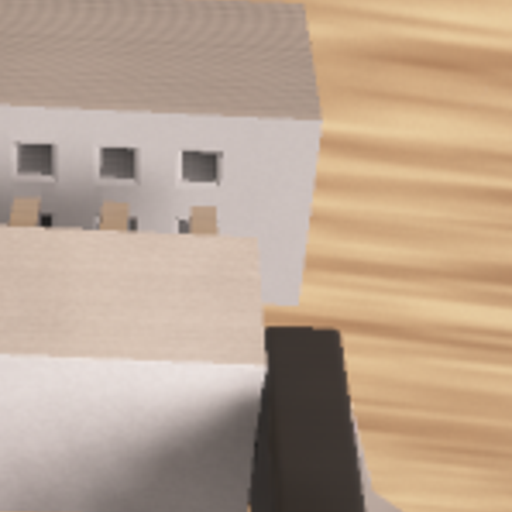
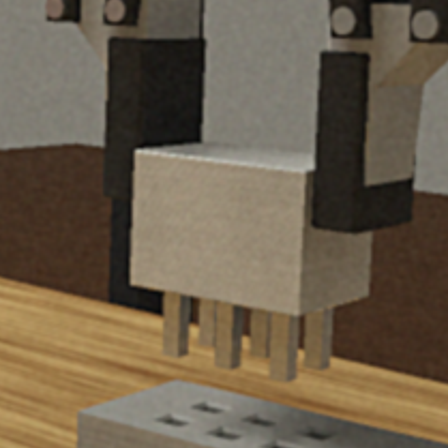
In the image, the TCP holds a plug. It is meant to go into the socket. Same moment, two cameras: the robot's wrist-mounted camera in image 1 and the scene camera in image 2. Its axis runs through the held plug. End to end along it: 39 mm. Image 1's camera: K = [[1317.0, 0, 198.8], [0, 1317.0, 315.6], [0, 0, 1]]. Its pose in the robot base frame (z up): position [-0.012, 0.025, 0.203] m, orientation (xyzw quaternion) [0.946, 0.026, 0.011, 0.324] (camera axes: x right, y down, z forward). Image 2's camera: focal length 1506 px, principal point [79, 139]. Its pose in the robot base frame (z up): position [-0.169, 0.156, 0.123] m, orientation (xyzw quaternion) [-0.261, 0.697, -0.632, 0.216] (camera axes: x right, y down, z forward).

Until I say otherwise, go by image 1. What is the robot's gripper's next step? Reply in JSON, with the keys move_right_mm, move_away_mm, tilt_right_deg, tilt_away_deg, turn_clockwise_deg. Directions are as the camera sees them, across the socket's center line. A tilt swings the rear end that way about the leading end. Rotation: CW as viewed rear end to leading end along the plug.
{"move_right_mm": -0.4, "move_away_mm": 0.2, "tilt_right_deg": 0, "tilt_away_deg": 0, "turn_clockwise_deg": 0}
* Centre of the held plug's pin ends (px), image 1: [114, 248]
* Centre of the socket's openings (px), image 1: [115, 200]
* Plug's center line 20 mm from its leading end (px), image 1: [107, 338]
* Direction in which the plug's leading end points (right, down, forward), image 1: [0.00, -0.62, 0.79]
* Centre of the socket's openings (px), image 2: [245, 426]
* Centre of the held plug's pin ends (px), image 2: [245, 361]
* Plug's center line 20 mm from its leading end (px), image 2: [250, 257]
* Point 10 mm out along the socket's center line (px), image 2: [247, 375]
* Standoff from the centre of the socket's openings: 12.7 mm
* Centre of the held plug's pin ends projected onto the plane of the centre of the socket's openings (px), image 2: [242, 426]
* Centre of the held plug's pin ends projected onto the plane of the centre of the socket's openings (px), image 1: [118, 199]

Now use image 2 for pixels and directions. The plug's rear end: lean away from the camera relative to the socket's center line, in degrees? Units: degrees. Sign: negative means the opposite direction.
0
